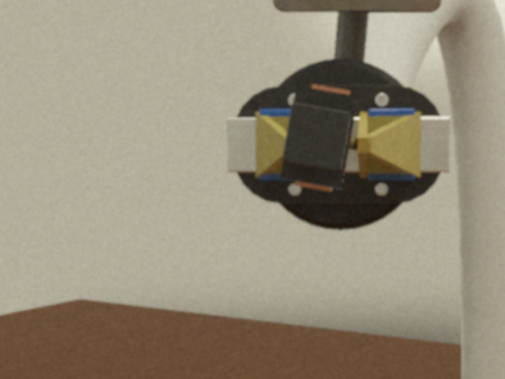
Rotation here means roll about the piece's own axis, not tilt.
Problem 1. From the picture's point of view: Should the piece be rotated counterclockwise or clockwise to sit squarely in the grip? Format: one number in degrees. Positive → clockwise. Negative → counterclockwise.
-10.2
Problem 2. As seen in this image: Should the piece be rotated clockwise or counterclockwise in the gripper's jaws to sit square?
Counterclockwise
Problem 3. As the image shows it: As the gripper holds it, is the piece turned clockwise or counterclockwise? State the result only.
Clockwise
